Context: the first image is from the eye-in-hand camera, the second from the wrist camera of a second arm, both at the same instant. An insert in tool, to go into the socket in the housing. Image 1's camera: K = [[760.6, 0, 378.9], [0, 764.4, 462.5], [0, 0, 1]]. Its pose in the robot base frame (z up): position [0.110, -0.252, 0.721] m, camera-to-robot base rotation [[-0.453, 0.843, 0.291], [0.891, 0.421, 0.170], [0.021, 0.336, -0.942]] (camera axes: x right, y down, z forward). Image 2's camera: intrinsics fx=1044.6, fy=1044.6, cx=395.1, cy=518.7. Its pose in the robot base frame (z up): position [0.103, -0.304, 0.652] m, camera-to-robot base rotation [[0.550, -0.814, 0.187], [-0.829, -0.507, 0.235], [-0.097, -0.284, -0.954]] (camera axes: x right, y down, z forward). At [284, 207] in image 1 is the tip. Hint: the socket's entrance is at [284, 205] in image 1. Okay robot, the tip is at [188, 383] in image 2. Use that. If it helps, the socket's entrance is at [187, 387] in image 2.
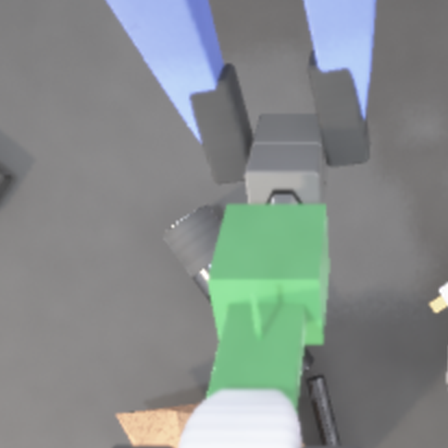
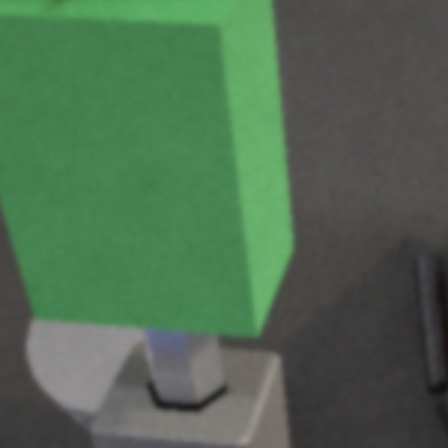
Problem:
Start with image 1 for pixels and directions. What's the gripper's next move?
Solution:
It's lined up and straight, so push it straight in.
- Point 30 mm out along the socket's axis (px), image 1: [268, 305]
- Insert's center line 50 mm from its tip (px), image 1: [253, 396]
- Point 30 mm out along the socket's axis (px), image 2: [116, 7]
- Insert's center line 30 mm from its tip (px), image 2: [117, 2]
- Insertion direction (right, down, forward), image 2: [0.01, 0.71, 0.71]
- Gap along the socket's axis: 0.2 mm
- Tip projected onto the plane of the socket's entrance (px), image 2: [188, 384]
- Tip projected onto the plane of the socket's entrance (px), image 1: [284, 207]
